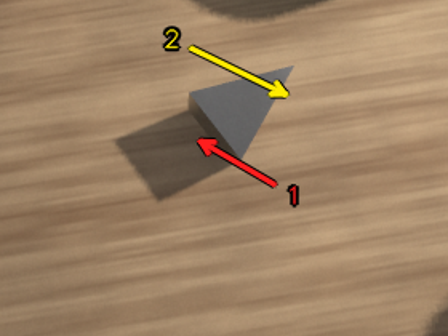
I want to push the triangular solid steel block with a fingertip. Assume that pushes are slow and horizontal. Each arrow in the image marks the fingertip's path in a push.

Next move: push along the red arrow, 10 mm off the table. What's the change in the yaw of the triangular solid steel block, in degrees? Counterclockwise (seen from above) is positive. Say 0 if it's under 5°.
-52
